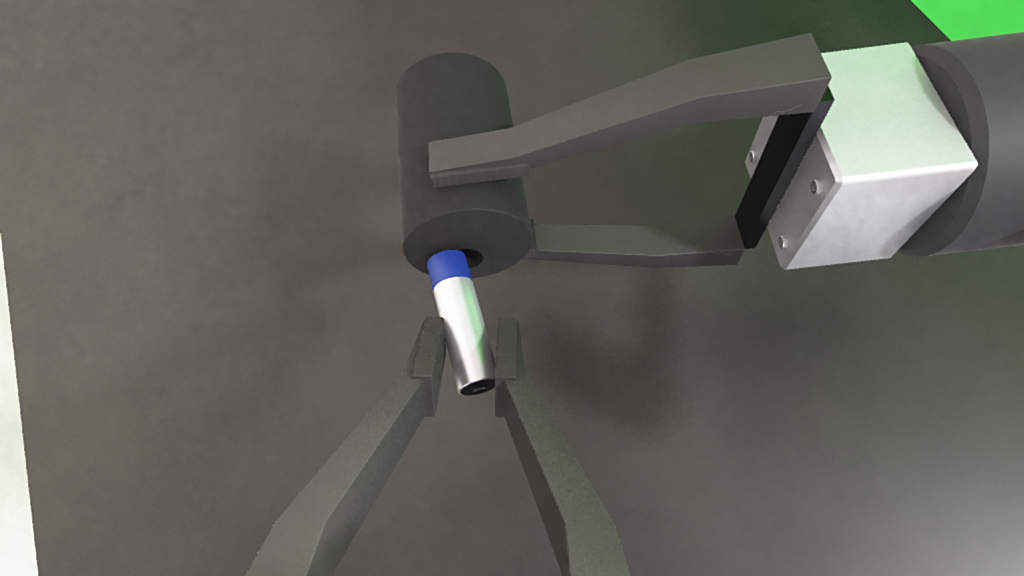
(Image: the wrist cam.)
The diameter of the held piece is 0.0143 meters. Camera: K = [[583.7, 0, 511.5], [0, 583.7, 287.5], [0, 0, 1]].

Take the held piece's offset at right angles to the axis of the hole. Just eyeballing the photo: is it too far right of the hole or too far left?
It's too far left.

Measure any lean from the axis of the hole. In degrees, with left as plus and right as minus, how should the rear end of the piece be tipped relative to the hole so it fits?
+8°

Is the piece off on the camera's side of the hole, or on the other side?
the camera's side
